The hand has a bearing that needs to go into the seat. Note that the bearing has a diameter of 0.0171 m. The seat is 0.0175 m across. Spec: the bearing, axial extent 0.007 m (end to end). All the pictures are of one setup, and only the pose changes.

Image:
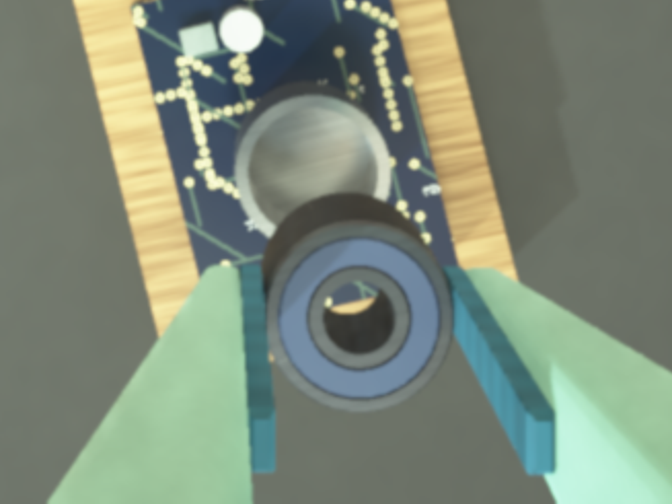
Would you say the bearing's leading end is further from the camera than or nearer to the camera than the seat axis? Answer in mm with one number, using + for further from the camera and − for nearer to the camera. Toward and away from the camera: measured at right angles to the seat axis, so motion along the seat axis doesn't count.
0.0
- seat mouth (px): [313, 173]

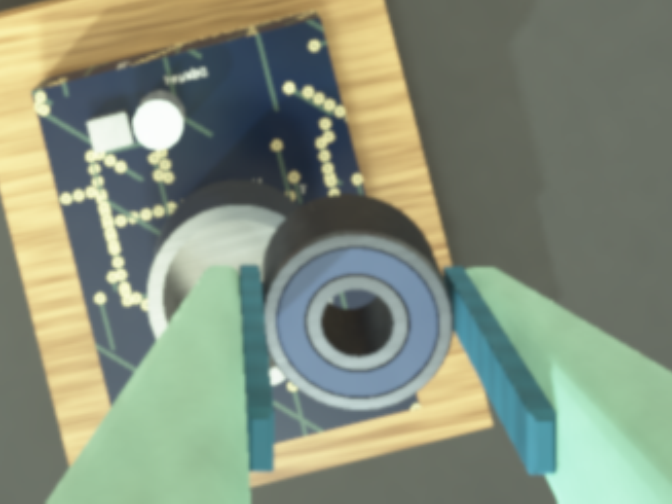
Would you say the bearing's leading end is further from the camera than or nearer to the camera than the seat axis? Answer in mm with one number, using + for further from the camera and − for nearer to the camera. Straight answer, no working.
-6.4
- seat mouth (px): [239, 297]
